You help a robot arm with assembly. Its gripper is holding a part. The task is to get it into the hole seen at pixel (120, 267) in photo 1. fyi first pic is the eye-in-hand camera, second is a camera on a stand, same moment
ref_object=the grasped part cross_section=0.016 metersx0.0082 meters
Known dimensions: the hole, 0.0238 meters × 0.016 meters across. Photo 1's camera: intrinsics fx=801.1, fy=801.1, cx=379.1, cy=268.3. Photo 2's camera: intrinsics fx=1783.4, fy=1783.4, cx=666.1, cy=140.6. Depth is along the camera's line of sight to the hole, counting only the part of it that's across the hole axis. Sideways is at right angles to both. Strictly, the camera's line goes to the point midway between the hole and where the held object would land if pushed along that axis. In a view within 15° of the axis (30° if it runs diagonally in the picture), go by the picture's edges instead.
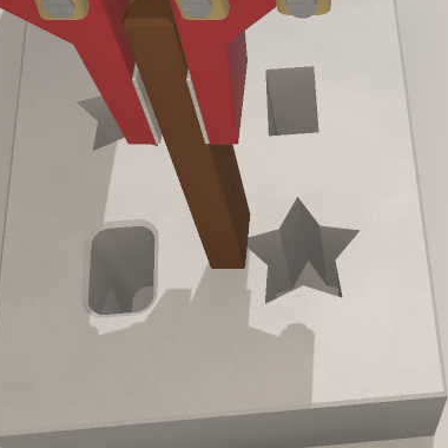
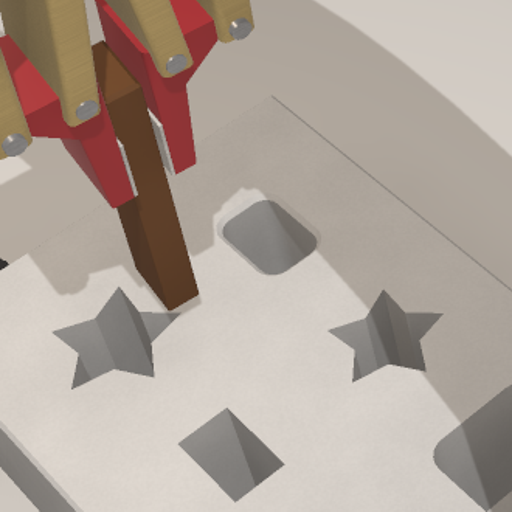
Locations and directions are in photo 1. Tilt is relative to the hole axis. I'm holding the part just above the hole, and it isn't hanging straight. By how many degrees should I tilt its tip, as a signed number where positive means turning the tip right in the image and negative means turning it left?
2.4°
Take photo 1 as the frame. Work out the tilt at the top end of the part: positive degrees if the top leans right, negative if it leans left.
+2.4°
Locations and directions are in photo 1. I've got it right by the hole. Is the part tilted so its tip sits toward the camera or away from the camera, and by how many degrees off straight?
Tip toward the camera, 5.6°
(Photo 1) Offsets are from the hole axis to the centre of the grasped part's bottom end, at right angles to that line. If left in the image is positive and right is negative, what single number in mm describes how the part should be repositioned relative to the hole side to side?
+26.5 mm
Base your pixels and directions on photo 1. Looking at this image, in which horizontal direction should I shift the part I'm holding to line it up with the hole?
To the left.
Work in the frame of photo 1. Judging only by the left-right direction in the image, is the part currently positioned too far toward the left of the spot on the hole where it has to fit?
No
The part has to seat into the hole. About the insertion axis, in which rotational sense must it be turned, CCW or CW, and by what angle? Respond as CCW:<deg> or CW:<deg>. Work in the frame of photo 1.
CCW:5.4
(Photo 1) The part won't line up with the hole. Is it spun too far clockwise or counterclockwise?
It's spun 5.4° too far clockwise.
